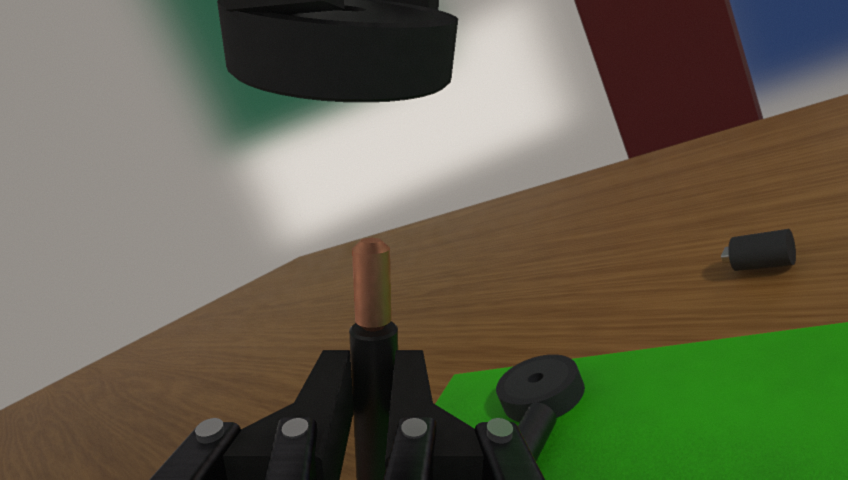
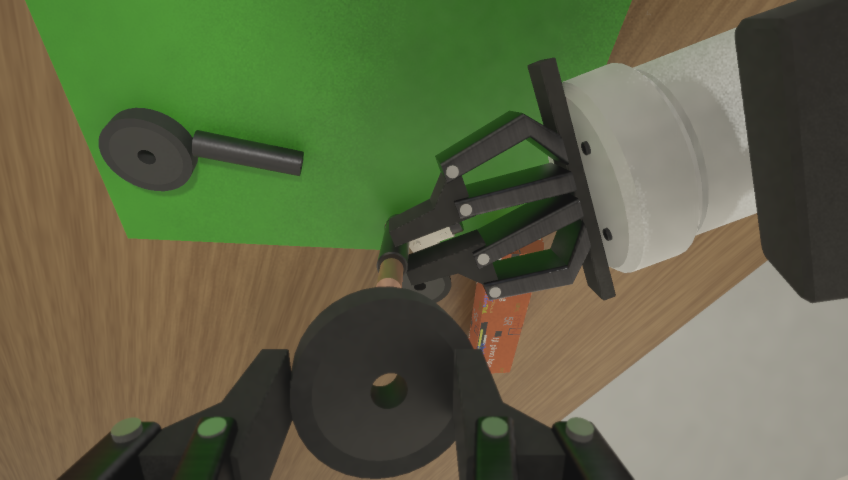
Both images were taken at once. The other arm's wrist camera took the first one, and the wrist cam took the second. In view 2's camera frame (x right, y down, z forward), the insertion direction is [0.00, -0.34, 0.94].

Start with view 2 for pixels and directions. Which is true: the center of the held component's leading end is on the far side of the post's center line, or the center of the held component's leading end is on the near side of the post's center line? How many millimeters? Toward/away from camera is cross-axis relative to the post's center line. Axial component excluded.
far side, 5 mm

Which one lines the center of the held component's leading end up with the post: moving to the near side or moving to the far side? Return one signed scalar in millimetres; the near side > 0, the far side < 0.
+5

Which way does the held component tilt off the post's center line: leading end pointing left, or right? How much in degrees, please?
left, 12 deg

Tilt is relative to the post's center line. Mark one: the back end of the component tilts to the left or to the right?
right

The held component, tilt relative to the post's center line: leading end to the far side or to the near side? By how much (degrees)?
far side, 13 deg

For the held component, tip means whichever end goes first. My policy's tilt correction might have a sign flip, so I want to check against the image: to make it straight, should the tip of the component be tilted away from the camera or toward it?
The tip should be tilted toward the camera.
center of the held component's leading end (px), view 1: x=343, y=72
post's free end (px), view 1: x=370, y=240
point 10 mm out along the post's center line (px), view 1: x=369, y=197
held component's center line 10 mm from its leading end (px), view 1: x=343, y=19
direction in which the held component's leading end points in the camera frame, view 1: [-0.08, 0.84, 0.54]
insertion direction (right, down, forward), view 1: [0.00, 0.96, 0.28]
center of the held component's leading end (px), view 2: x=381, y=369
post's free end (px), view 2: x=388, y=292
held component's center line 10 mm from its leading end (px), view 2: x=387, y=387
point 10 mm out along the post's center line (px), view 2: x=385, y=306
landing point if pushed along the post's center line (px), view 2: x=390, y=305
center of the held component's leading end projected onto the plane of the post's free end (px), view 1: x=350, y=239

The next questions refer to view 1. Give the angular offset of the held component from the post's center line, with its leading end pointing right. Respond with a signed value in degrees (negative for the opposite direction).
-2
